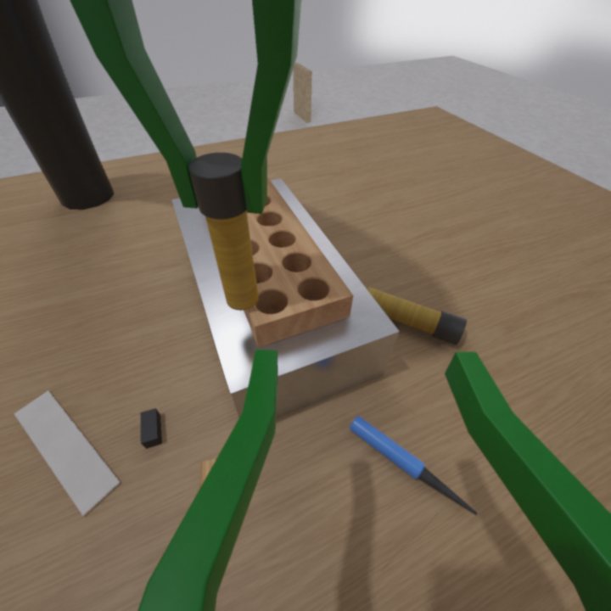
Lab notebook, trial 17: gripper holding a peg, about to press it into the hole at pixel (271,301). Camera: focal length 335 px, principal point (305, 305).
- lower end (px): (242, 298)
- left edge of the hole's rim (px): (255, 303)
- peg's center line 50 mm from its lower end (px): (232, 245)
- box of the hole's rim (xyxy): [255, 289, 287, 313]
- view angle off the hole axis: 43 deg
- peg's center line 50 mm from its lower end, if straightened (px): (232, 245)
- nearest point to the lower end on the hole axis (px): (271, 297)
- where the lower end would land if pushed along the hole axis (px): (243, 302)
